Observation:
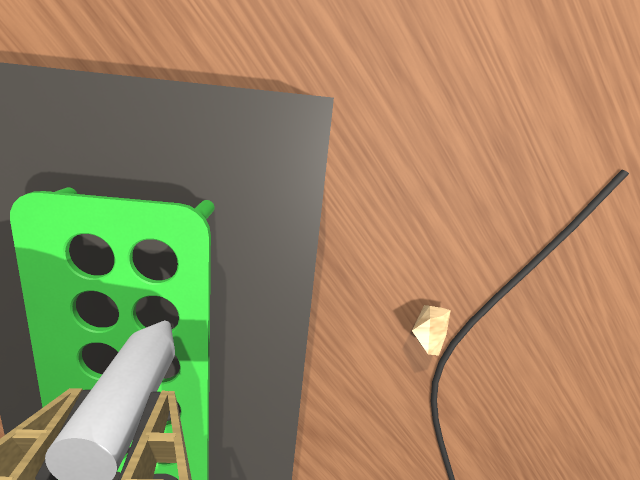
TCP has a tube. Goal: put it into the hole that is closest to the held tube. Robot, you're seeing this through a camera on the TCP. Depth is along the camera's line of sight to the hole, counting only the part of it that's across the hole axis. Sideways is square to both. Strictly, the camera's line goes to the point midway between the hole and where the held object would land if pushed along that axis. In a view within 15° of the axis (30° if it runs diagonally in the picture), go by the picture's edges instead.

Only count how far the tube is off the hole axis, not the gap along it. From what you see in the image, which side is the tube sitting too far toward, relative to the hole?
The right
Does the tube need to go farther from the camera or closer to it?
Farther from the camera, by 4.8 mm.
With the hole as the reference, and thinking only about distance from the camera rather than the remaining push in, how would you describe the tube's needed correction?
Further from the camera
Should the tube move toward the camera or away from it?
away
